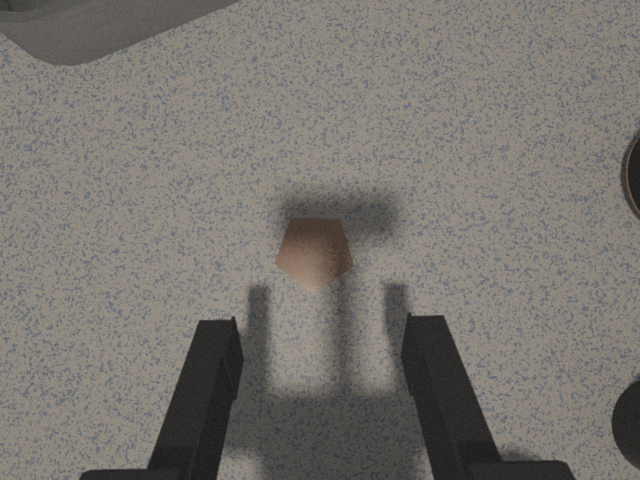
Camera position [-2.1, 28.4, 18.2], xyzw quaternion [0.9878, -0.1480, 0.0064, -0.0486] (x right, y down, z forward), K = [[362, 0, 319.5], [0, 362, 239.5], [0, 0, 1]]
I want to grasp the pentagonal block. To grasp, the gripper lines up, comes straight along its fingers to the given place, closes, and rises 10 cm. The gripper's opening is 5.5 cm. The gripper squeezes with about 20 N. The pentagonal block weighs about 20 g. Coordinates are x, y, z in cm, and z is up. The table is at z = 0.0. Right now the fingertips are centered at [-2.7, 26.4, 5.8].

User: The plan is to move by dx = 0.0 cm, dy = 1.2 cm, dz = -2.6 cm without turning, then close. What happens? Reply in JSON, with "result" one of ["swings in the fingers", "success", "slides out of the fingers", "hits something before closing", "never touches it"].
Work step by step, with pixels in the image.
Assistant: Open fingertips: [246, 298] and [380, 295]
Their height above the table: 3.3 cm
Way in: clear.
Between the pads: nothing. They close 0.4 cm short of it.
Answer: {"result": "never touches it"}

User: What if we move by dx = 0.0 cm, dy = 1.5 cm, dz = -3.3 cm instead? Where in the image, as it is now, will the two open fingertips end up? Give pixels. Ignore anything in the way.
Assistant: [247, 290] and [374, 287]

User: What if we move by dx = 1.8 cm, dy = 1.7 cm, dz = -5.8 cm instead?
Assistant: [290, 275] and [400, 272]
